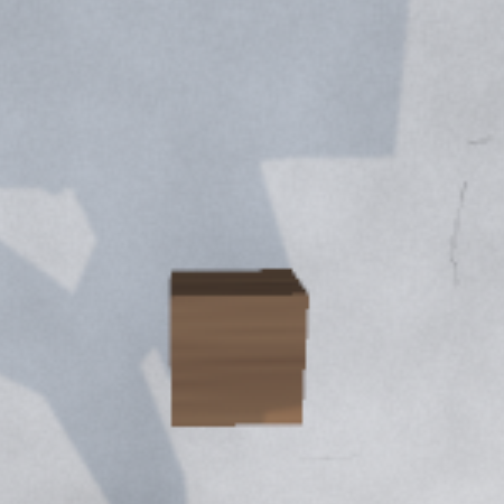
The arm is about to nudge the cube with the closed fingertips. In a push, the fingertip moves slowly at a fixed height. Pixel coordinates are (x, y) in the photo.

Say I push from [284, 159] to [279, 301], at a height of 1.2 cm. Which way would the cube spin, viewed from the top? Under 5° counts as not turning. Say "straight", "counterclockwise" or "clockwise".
clockwise
